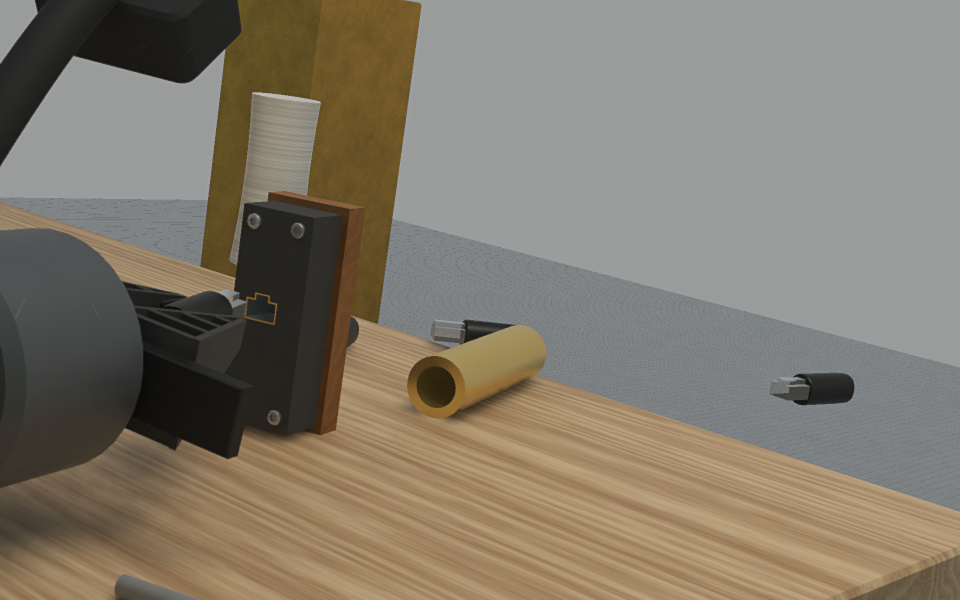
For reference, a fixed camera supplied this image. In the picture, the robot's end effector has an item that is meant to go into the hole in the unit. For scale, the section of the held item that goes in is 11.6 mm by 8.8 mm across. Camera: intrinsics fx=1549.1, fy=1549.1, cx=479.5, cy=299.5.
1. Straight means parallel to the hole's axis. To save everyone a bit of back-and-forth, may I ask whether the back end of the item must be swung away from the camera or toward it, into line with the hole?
Away
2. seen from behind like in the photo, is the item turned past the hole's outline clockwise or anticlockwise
clockwise
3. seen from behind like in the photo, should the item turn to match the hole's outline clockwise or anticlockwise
anticlockwise
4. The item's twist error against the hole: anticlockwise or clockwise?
The twist error is clockwise.
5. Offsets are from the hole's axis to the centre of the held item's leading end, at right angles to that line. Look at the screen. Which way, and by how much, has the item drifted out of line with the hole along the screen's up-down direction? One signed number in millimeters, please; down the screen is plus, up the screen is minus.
-3.5 mm
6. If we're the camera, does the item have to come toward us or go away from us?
away from us
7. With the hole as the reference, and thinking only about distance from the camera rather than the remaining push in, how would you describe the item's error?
Closer to the camera than the target
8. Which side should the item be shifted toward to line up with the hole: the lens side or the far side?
the far side
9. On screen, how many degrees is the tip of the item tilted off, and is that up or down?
5°, up
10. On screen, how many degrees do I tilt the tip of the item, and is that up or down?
5°, down
